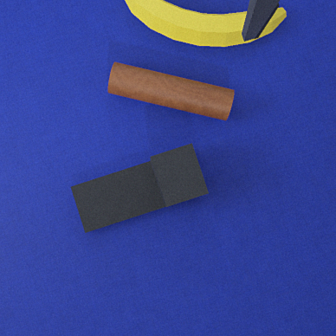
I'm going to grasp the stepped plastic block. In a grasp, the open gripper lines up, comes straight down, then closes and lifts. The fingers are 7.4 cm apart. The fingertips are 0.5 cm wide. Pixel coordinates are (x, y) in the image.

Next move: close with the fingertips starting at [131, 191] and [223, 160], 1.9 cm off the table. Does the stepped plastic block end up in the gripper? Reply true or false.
true
